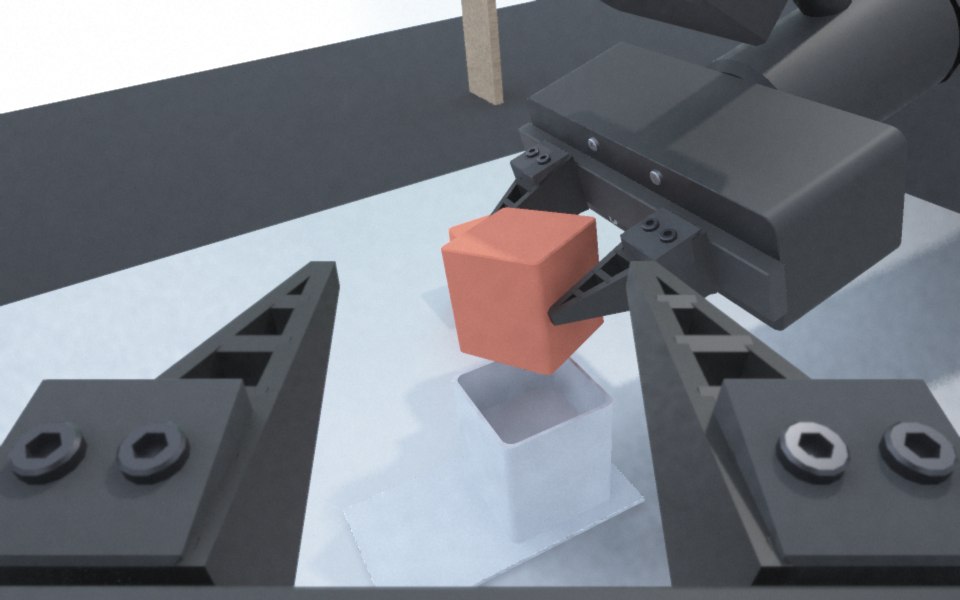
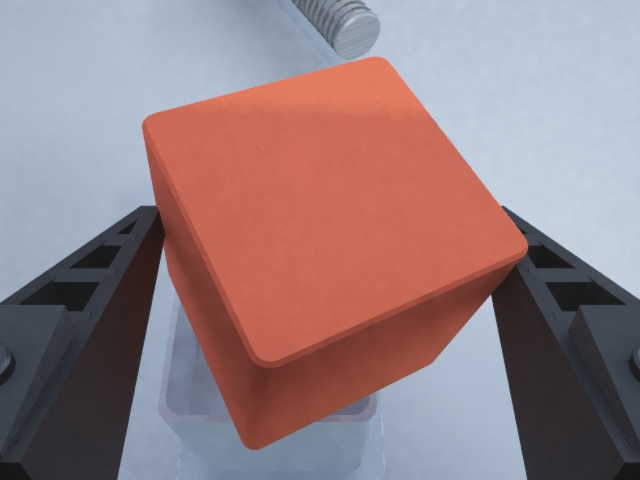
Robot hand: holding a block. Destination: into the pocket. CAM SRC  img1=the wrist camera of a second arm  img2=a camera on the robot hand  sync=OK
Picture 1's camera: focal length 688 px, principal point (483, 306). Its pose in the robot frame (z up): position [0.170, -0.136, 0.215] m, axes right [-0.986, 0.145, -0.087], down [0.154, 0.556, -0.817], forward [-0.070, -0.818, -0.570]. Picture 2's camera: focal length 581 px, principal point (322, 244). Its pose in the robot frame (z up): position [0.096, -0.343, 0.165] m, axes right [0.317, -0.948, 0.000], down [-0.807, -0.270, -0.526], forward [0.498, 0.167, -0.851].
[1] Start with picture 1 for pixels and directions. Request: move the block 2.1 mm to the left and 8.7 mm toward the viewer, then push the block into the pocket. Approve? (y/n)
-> No. Swing the block's top 4 degrees to the right and 7 degrees toward the viewer, pivoting on its bottom. Twist it 28 degrees clockwise, as seen from its top. Then make that move, and slide it straight in.
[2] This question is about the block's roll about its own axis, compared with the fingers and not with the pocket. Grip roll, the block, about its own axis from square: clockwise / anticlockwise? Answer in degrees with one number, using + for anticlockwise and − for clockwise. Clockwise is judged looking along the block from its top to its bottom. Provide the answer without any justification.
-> +28
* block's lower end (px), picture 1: (532, 336)
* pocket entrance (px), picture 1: (529, 388)
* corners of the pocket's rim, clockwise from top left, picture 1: (454, 377), (549, 340), (610, 401), (506, 447)
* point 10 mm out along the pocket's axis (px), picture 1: (528, 367)
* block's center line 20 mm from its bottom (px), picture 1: (525, 286)
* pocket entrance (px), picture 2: (271, 319)
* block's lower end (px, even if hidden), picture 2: (300, 312)
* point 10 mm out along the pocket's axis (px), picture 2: (268, 298)
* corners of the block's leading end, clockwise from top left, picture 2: (168, 266), (339, 205), (435, 359), (249, 451)
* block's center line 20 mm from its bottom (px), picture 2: (314, 258)
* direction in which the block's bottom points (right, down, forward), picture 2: [-0.14, 0.52, 0.84]
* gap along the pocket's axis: 16.4 mm
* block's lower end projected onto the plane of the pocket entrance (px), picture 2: (302, 345)
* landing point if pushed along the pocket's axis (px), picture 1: (534, 372)
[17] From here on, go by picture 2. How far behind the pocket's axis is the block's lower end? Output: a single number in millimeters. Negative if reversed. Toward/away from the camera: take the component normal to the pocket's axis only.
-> -6.9
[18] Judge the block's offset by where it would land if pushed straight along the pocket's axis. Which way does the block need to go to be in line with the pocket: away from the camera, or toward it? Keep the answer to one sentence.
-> It needs to go away from the camera.
